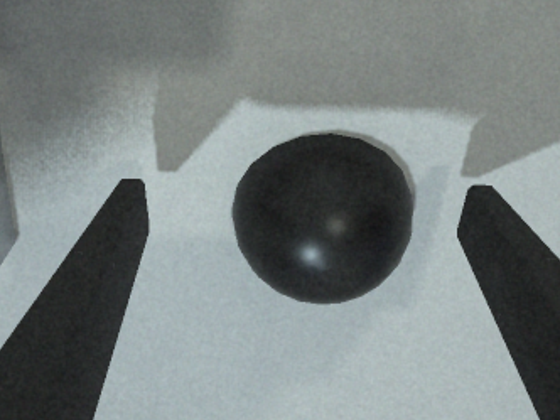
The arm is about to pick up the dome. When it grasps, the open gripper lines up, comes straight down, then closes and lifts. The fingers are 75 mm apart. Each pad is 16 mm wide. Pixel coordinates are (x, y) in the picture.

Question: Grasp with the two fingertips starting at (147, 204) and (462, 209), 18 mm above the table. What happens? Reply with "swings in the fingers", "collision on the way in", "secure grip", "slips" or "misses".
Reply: slips
